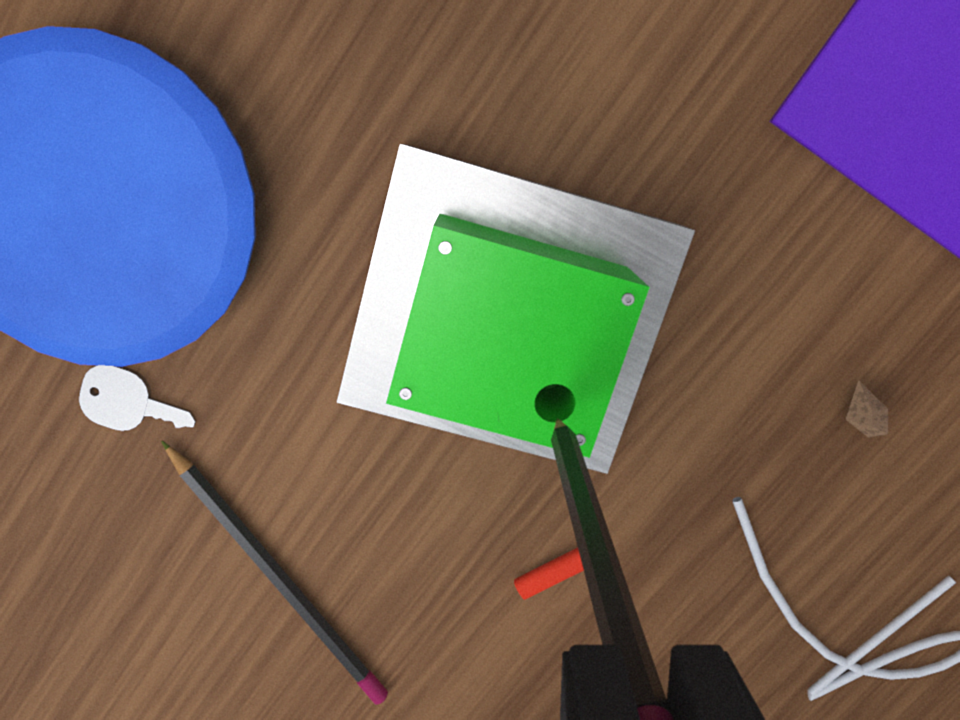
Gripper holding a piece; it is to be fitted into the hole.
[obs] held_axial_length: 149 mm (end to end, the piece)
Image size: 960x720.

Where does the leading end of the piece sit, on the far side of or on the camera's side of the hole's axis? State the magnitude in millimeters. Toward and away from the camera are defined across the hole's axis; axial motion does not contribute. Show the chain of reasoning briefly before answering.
Leading end at (557, 419), hole at (554, 403)
Gap along the axis ≈ 7.8 mm
Pushed straight in, it lands at (555, 411)
Its miss has a component of 7.7 px away from the camera
Scale that way ≈ 2.85 px/mm
Offset = 7.7 / 2.85 = 2.7 mm
So: 2.7 mm to the far side
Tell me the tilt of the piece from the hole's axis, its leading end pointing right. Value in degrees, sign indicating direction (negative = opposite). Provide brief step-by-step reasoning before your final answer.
Leading end at (557, 419)
50 mm back along its center line: (577, 486)
If it were straight, that would be at (576, 488)
The difference has a component of 1.7 px right
At about 3.89 px/mm, that's 1.7 / 3.89 = 0.4 mm
Its rear end leans asin(0.4 / 50) = 0° that way
So: 0
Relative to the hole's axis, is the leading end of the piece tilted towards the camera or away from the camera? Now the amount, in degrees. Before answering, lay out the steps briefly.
If it were straight, the piece would be seen about 22° from end-on
It's seen about 21° from end-on
Its rear end leans 22 - 21 = 1° towards the camera, so its leading end points away from the camera
So: 1 degree away
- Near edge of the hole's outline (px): (549, 384)
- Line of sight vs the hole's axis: 20 degrees
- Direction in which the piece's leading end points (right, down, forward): [-0.01, -0.27, 0.96]
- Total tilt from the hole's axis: 1 degree
